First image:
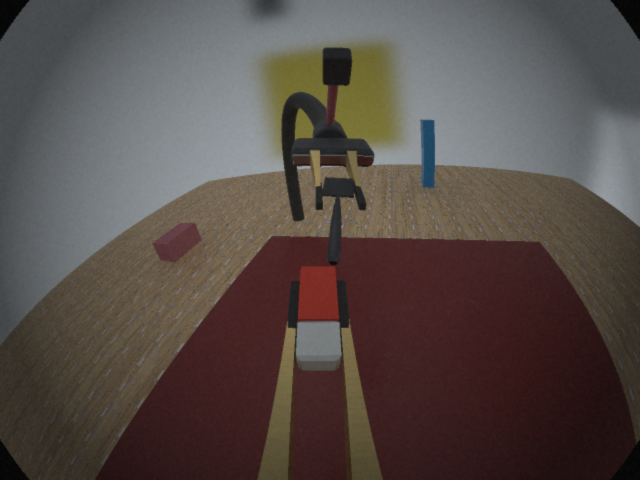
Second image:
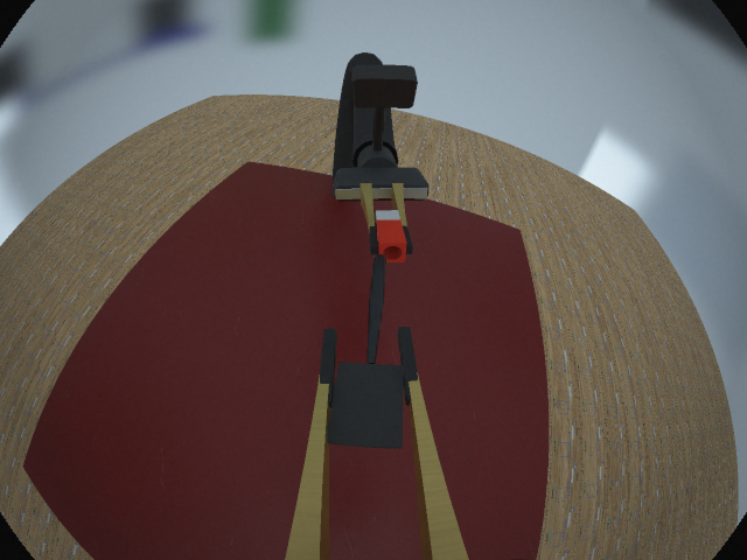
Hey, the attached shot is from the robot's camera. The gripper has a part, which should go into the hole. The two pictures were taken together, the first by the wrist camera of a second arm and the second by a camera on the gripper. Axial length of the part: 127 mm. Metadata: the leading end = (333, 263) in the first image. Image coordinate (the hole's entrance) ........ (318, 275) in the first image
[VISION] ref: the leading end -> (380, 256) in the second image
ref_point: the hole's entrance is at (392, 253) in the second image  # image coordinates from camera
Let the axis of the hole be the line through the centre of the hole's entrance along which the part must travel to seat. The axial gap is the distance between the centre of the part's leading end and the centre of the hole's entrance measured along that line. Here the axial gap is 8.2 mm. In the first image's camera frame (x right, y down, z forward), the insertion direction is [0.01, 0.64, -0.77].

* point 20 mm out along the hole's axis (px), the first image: (317, 253)
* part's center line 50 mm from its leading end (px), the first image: (336, 218)
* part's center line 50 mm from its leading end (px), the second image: (375, 307)
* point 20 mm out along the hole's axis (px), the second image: (395, 269)
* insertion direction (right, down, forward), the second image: [-0.04, -0.64, 0.77]
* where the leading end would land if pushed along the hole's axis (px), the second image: (379, 250)
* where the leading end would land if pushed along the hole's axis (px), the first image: (333, 272)
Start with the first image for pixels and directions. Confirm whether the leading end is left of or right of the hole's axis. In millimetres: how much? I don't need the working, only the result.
right, 10 mm
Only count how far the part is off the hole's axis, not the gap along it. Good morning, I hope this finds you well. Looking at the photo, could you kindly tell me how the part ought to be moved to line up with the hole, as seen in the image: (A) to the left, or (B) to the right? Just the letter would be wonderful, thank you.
A
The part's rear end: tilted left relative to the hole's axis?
no
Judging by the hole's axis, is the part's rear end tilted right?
yes
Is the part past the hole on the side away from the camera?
No
